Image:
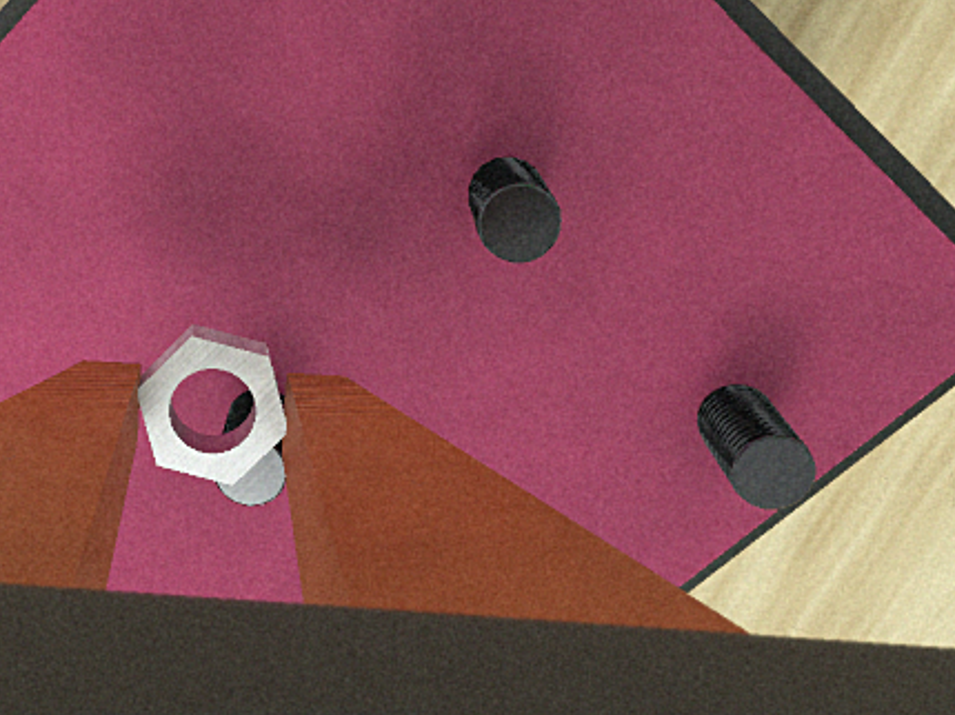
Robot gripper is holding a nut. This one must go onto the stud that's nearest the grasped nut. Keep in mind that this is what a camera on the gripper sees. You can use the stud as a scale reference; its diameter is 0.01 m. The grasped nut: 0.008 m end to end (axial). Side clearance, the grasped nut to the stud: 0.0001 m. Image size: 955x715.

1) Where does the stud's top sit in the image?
(249, 472)
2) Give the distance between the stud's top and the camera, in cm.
17.8 cm
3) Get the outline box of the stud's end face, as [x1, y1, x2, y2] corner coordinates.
[213, 437, 286, 506]
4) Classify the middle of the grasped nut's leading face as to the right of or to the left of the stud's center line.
Left
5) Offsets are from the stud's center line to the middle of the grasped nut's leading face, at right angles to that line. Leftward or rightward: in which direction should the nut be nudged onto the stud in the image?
Rightward
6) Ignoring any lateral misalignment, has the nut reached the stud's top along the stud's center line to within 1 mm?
No
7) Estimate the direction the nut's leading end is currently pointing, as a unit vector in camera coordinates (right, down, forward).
[0.05, -0.16, 0.99]
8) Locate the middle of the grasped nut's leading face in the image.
(212, 394)
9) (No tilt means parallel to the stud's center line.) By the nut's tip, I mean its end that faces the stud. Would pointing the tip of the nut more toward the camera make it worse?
No
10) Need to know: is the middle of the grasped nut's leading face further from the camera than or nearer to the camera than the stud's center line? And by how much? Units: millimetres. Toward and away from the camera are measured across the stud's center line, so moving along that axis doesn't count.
Nearer, 10.7 mm
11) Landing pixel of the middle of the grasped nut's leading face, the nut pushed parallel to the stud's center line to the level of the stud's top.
(217, 381)
